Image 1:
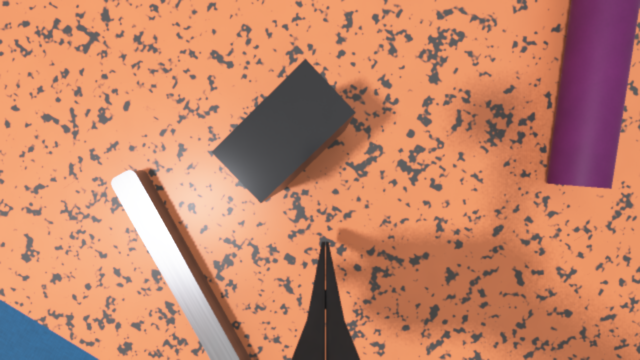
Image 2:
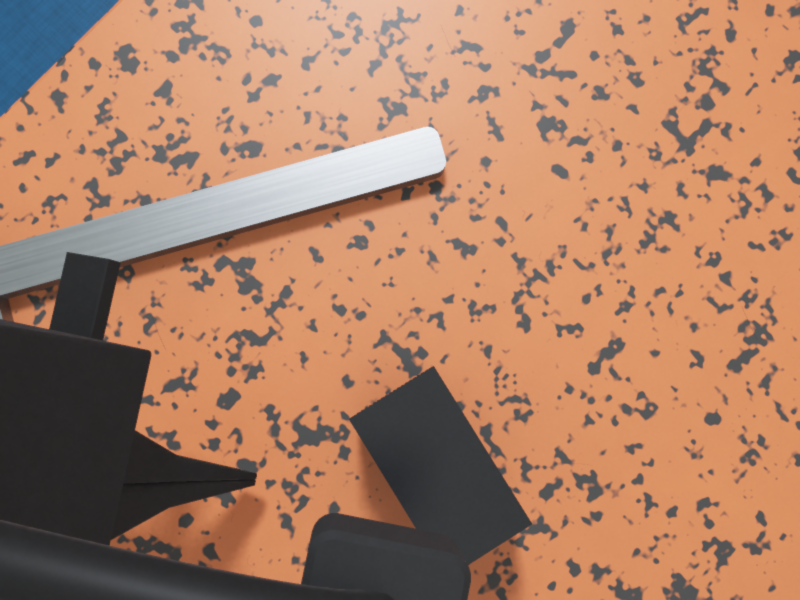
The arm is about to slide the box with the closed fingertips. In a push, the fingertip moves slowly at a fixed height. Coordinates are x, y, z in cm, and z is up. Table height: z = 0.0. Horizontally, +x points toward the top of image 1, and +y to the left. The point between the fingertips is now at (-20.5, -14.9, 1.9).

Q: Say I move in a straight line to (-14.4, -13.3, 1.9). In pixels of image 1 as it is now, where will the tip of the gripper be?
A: (299, 153)

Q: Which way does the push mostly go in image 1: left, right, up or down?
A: up

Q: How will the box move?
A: It slides along with almost no turn.
